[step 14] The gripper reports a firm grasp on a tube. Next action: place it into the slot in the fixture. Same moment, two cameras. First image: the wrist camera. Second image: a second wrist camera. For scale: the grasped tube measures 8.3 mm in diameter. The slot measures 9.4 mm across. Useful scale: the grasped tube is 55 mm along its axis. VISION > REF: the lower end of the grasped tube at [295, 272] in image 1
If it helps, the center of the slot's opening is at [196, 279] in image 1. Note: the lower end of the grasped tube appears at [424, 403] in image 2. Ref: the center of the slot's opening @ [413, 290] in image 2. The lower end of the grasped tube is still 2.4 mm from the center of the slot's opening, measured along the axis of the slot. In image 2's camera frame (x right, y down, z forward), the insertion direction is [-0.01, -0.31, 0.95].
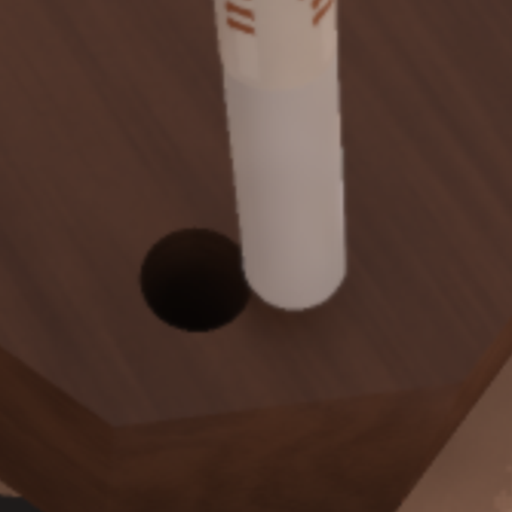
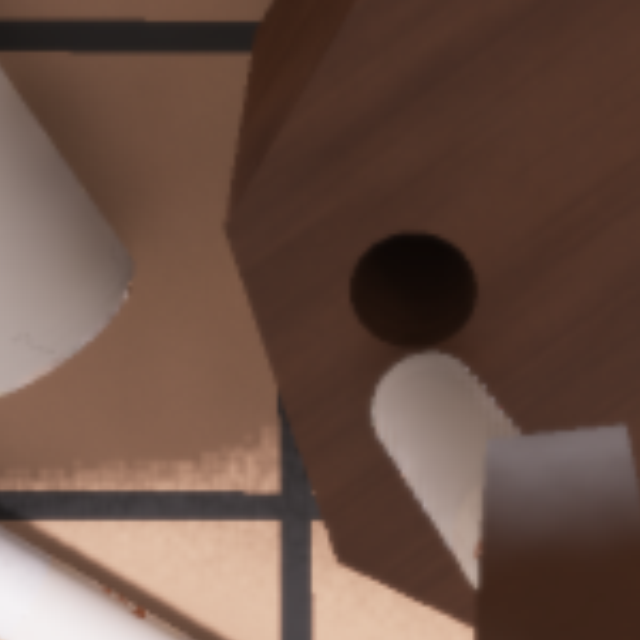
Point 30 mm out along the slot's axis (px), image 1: [222, 116]
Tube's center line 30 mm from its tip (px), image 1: [276, 20]
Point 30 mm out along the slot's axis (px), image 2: [409, 497]
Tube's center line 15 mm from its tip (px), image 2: [471, 469]
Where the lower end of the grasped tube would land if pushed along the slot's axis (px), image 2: [424, 387]
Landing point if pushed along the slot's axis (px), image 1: [292, 283]
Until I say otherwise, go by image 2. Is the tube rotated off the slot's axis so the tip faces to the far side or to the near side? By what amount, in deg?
Far side, 10.3°
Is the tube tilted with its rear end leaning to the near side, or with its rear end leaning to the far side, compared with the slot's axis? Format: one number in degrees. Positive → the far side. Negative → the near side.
-10.3
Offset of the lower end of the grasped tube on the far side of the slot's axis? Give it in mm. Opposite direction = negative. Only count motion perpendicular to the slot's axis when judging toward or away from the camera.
7.9
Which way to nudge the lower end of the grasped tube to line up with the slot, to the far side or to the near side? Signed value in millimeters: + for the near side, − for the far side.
7.9
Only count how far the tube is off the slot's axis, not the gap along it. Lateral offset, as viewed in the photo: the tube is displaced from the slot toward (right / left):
Right
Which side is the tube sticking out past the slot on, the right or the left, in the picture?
right
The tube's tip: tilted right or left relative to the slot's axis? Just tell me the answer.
Left
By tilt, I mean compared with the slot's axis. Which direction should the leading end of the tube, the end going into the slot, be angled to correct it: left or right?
right
